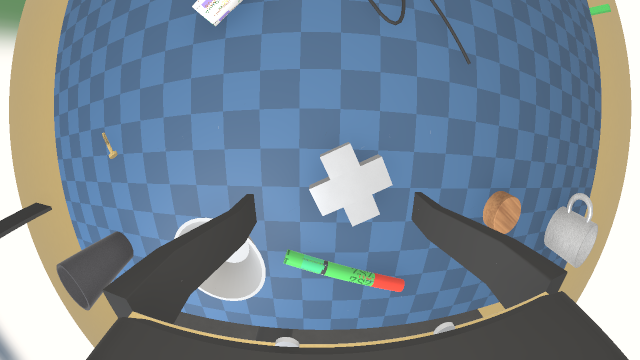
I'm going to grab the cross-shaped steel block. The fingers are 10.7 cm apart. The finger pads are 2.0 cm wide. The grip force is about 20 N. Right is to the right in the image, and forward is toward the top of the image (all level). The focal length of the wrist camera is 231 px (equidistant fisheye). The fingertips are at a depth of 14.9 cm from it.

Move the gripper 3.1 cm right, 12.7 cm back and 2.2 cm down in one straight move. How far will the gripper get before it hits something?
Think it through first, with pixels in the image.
Path of the gripper's tip: [335, 208] to [361, 313]
Height above the table: 7.0 cm to 4.8 cm
Nothing is in the way.
Answer: All the way

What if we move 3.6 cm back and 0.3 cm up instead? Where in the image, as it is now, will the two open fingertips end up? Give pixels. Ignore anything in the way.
[259, 255] and [407, 252]

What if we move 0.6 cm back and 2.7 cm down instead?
[264, 202] and [400, 200]
